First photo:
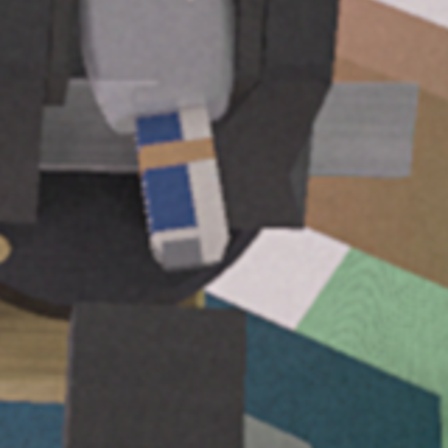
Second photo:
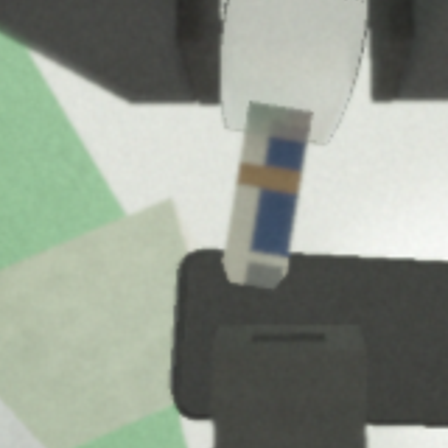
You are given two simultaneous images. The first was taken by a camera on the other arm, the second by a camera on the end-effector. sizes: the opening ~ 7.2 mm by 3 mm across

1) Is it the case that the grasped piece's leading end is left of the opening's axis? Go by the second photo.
yes
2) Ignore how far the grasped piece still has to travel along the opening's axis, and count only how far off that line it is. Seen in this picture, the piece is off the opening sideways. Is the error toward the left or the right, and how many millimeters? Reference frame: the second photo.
Toward the left, 3.6 mm
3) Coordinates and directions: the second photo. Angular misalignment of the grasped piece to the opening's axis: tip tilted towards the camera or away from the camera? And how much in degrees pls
0°
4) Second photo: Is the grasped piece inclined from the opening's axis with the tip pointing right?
no
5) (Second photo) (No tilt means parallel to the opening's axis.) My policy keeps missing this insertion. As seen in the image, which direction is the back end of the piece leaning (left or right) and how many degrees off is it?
Right, 10 degrees
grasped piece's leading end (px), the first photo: (193, 265)
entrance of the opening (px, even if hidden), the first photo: (151, 319)
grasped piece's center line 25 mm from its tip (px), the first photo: (153, 19)
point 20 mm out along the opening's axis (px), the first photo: (158, 116)
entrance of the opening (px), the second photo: (288, 337)
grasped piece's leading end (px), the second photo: (251, 284)
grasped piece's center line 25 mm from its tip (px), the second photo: (293, 34)
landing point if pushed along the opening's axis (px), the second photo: (252, 338)
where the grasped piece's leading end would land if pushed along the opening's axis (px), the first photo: (192, 321)
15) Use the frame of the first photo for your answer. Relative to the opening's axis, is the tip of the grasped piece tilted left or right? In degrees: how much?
right, 10°
